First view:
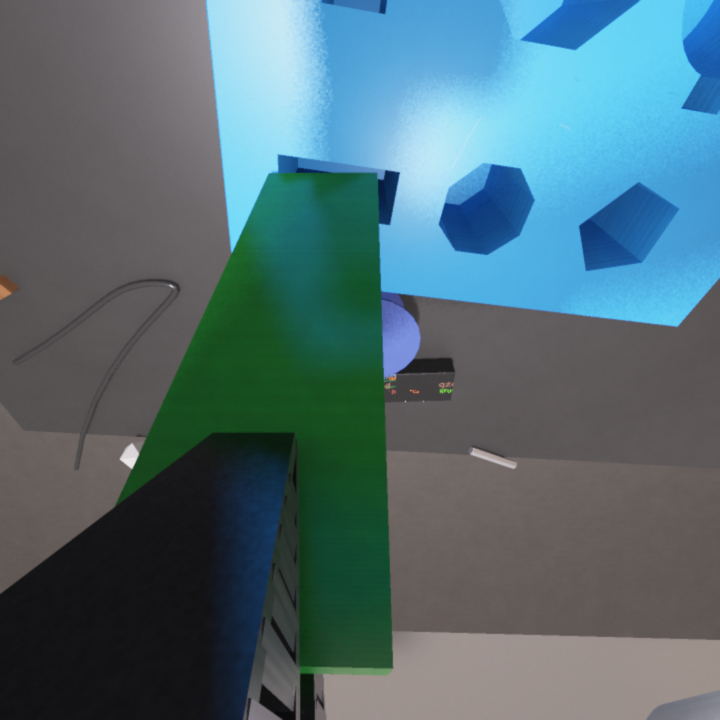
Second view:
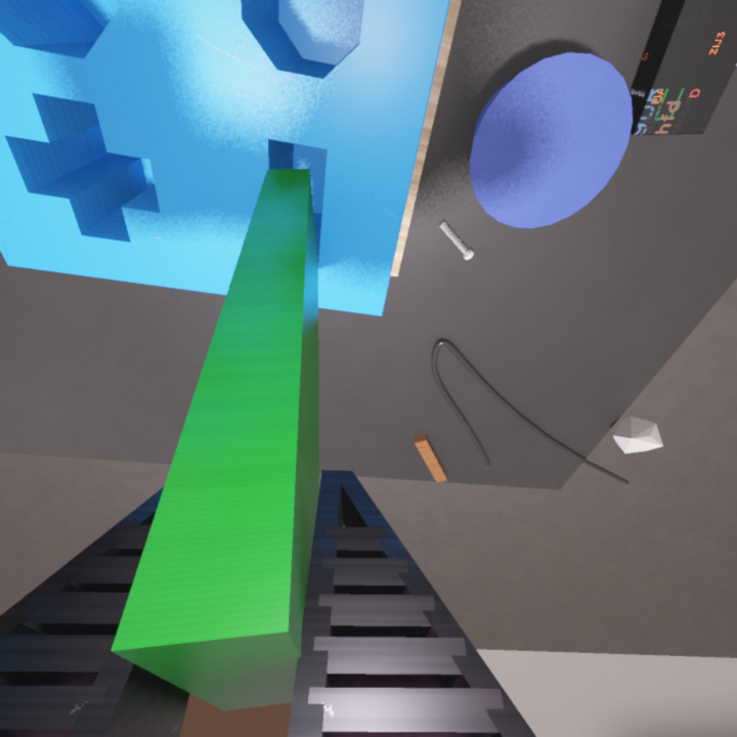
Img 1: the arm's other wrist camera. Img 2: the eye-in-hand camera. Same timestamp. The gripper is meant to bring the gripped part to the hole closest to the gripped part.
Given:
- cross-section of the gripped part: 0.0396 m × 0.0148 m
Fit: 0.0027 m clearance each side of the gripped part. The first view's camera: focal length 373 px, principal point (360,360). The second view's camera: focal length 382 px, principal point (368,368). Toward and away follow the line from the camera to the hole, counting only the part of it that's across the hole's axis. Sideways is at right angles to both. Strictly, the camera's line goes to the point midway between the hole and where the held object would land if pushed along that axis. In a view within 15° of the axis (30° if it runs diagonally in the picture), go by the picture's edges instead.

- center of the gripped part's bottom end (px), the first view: (324,193)
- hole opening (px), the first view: (337,191)
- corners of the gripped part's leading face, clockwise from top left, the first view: (268,173), (377,172), (376,212), (275,212)
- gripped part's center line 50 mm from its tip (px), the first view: (310,269)
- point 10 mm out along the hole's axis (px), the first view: (335,200)
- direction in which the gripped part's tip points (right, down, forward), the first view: [0.02, -0.74, 0.68]
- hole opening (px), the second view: (295,210)
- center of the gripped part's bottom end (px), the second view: (295,224)
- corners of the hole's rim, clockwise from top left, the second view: (268,138), (327,149), (318,267), (269,260)
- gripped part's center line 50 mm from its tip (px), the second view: (287,293)
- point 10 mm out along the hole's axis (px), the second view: (291,219)
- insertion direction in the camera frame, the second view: [0.00, -0.66, 0.75]
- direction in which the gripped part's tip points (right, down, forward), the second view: [-0.10, -0.68, 0.73]
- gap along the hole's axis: 2.8 mm
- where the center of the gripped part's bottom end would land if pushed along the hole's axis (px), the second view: (296,222)
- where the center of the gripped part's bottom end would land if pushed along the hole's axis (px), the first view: (325,190)

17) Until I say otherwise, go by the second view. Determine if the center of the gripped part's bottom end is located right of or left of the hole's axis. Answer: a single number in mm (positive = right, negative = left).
+1.7

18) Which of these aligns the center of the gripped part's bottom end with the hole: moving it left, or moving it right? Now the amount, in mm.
left, 1.7 mm

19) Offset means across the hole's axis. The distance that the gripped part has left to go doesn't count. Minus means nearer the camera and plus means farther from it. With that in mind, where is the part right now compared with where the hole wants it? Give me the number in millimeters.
+4.3 mm

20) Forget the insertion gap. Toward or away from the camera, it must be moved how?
Toward the camera

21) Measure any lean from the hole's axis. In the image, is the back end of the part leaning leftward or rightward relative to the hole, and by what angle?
Rightward, 6°

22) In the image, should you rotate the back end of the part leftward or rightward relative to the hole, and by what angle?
Leftward, 6°

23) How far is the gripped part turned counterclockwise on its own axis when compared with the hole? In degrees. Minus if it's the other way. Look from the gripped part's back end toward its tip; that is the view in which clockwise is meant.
+8

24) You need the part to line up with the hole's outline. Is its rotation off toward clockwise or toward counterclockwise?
It's off toward counterclockwise.
